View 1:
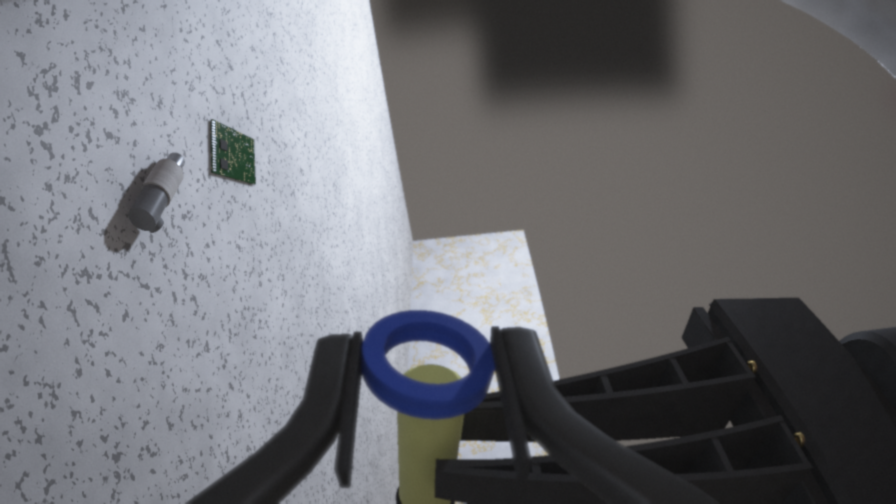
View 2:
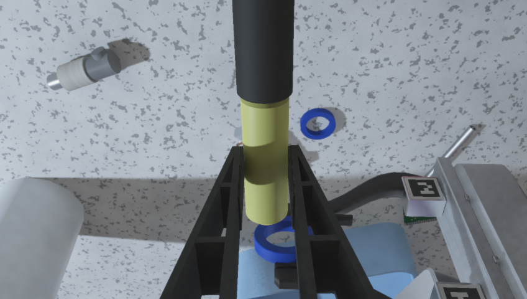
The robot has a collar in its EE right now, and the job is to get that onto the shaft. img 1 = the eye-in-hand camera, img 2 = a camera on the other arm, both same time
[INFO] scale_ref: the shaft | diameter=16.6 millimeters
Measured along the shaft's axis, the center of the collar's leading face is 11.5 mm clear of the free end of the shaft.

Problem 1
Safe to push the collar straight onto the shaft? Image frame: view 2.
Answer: Not yet. Swing the collar's tail end 6.2 degrees farther from the camera, pivoting on its leading end. Shift the collar 8 mm left and 2 mm closer to the camera. Then slide it straight on.
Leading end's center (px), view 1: (426, 370)
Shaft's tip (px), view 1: (432, 382)
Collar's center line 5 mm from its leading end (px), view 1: (429, 352)
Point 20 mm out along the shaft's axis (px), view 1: (436, 314)
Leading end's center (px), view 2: (285, 233)
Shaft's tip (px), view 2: (266, 214)
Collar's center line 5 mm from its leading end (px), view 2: (285, 243)
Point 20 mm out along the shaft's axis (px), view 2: (267, 251)
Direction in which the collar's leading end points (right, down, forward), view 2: [-0.01, -0.90, -0.43]
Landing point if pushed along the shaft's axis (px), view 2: (286, 211)
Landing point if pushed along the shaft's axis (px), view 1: (424, 406)

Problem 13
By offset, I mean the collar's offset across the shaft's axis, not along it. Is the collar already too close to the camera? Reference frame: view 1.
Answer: Yes

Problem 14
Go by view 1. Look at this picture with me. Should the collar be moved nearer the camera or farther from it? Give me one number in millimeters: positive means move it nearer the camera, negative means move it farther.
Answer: -8 mm
